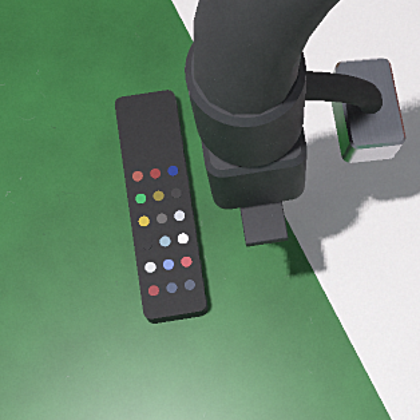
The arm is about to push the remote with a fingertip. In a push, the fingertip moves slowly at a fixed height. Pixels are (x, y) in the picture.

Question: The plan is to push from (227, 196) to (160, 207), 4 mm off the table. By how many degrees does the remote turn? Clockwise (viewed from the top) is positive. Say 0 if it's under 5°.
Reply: 0
